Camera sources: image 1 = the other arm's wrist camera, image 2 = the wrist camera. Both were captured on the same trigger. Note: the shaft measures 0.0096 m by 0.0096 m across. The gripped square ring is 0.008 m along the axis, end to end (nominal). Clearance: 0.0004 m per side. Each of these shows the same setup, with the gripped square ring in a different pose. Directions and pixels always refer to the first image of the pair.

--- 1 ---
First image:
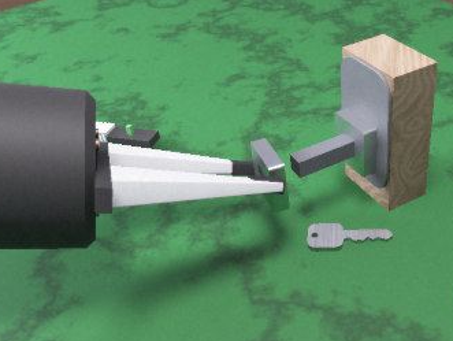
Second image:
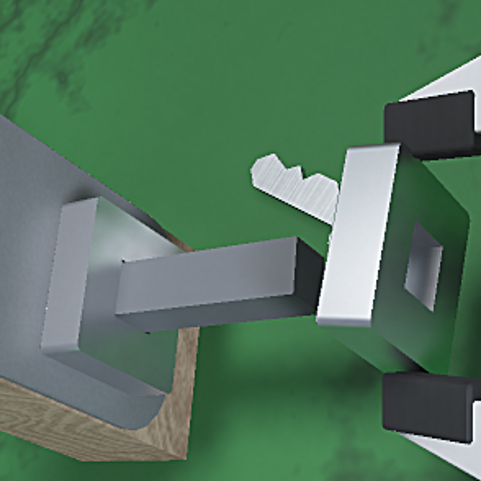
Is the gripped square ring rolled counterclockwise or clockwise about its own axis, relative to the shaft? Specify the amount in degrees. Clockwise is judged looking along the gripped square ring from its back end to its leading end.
0°
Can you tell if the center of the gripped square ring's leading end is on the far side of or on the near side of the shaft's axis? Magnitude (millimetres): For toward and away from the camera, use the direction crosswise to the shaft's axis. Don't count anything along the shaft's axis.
0.2 mm to the near side
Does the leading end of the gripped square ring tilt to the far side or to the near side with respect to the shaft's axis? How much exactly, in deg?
6° to the near side
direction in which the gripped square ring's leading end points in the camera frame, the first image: [0.92, -0.31, 0.25]

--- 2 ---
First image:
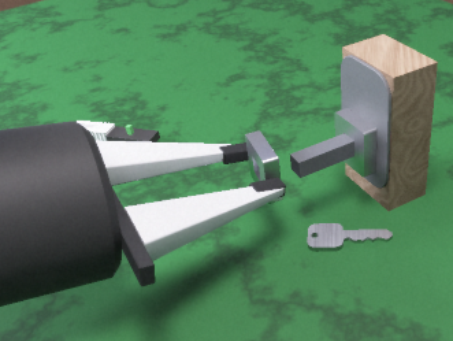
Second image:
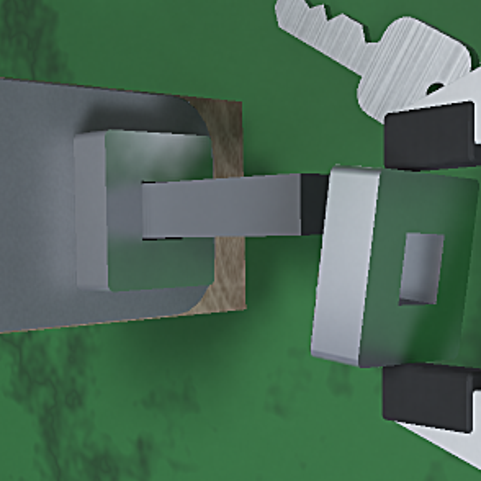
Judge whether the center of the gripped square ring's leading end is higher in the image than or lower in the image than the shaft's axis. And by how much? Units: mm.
5.0 mm higher
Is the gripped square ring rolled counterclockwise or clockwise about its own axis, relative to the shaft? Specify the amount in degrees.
2° clockwise
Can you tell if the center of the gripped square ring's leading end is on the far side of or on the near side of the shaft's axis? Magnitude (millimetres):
7.6 mm to the far side
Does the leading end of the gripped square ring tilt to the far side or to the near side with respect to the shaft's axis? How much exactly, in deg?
6° to the near side
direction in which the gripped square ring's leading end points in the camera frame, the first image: [0.92, -0.31, 0.26]

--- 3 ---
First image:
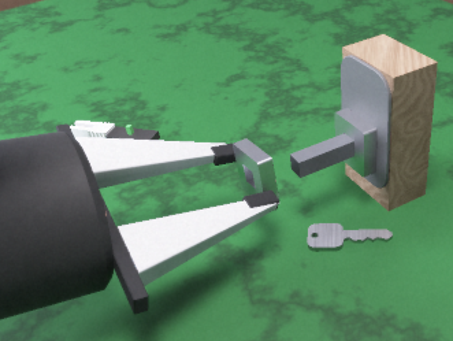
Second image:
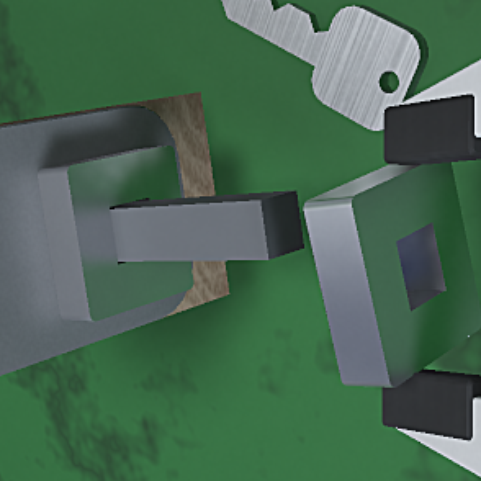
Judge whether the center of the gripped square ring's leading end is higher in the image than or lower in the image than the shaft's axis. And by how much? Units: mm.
3.8 mm higher
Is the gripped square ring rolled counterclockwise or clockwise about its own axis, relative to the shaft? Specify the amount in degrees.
5° counterclockwise
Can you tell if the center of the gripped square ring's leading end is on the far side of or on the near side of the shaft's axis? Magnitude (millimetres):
6.5 mm to the far side
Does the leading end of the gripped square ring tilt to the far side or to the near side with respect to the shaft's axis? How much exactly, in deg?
2° to the far side
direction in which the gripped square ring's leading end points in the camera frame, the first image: [0.84, -0.41, 0.37]

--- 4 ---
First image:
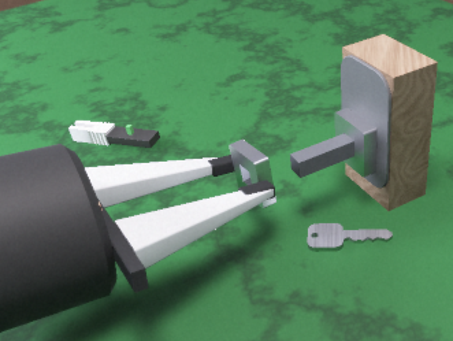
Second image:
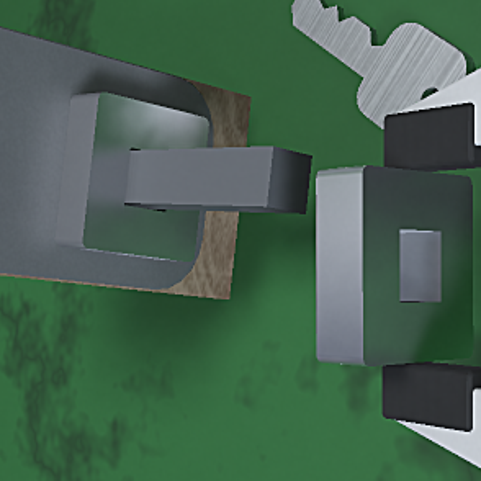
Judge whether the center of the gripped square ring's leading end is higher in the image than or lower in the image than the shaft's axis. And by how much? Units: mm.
4.6 mm higher
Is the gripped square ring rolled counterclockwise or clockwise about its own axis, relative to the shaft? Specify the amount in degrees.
5° counterclockwise
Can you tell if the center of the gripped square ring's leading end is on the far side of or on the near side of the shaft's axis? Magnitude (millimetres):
12.3 mm to the far side
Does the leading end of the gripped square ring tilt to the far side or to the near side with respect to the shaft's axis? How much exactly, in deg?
3° to the far side
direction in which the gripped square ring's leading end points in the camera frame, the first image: [0.82, -0.42, 0.38]

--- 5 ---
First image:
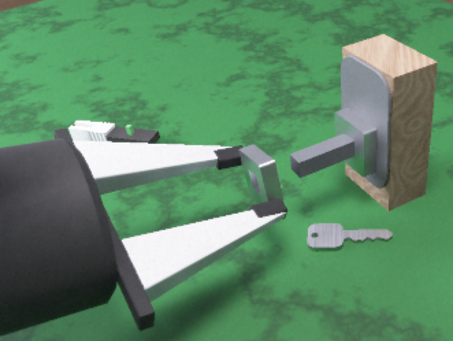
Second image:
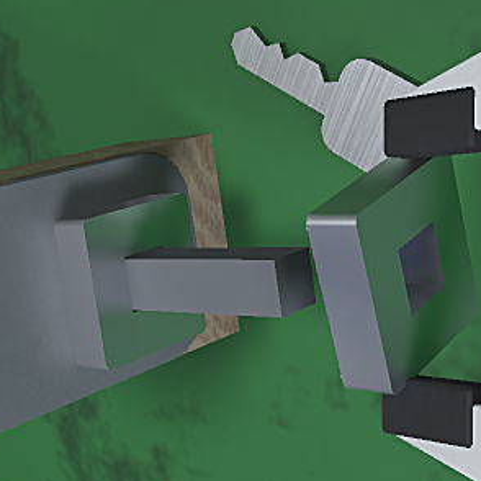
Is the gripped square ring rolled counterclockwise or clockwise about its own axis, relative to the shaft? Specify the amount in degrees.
11° counterclockwise
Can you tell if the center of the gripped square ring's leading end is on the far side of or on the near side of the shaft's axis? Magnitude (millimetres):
4.0 mm to the near side
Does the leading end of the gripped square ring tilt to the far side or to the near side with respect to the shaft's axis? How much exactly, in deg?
2° to the near side
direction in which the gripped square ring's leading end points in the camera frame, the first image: [0.87, -0.37, 0.31]
